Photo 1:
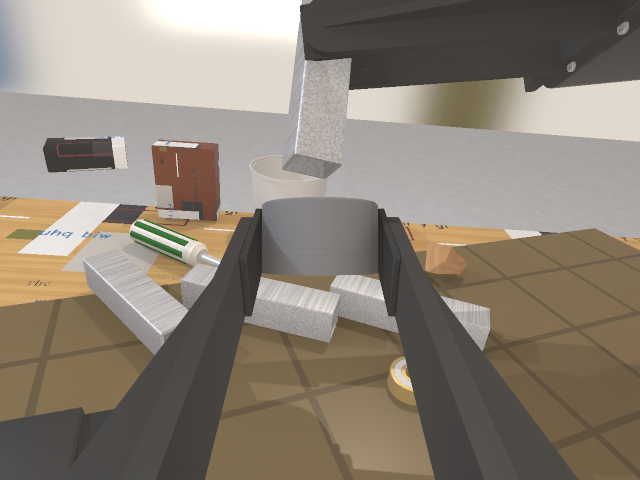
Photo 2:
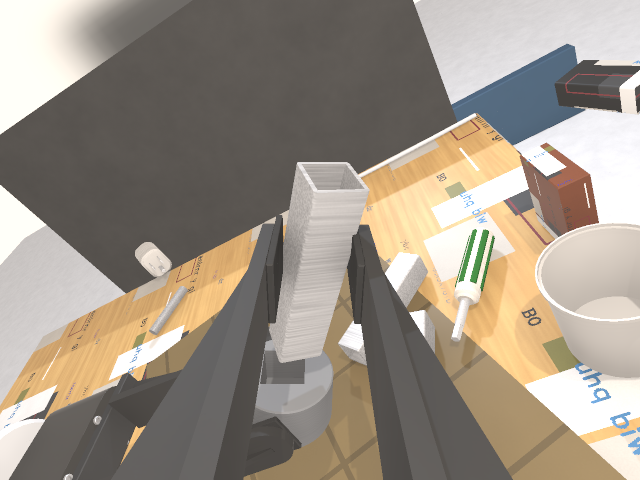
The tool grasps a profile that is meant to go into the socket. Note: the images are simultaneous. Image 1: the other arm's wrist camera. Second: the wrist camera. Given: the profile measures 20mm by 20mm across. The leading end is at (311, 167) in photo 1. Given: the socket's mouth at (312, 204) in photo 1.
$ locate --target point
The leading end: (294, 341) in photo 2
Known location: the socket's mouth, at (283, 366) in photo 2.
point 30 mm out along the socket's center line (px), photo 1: (312, 128)
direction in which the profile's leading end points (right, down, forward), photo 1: [-0.09, 0.98, -0.20]
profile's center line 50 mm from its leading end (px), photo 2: (313, 259)
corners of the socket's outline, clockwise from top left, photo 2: (264, 350), (305, 350), (304, 384), (259, 383)
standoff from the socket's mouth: 16 mm
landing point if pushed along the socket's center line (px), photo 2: (295, 365)
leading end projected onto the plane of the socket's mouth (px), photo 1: (311, 205)
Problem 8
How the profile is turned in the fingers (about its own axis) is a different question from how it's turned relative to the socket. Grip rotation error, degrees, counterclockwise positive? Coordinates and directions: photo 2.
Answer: +20°
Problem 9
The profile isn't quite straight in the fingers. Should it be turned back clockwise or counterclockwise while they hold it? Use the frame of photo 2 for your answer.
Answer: It should be turned back clockwise, 20 degrees.
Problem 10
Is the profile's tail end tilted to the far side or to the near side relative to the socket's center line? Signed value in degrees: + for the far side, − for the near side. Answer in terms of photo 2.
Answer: -6
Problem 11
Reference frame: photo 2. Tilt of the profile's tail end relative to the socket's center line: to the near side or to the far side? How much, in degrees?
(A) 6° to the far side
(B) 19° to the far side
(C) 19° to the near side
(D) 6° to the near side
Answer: D
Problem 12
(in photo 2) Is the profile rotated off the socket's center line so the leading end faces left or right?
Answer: left
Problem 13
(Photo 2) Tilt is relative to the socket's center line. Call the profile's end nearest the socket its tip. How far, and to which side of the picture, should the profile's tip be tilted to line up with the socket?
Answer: 9° to the right
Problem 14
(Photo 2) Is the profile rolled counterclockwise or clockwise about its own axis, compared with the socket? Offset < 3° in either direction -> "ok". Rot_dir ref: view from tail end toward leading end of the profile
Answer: counterclockwise
